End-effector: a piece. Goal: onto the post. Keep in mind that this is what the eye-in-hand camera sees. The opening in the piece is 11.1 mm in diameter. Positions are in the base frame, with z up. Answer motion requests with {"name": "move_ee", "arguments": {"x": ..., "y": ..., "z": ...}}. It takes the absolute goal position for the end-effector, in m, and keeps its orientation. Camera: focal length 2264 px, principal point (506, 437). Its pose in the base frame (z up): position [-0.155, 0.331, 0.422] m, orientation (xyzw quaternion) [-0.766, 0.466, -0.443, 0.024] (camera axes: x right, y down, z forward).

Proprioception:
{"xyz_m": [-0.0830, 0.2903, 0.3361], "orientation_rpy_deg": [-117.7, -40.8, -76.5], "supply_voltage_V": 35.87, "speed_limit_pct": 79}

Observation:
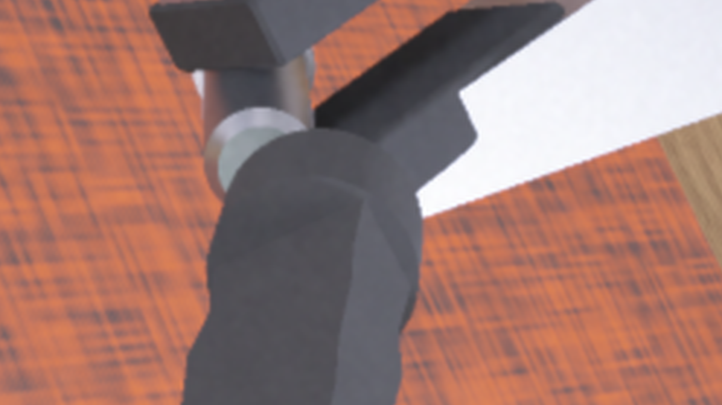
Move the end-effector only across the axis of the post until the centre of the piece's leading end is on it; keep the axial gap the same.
{"name": "move_ee", "arguments": {"x": -0.0853, "y": 0.2912, "z": 0.3312}}
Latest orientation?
[-117.7, -40.8, -76.5]
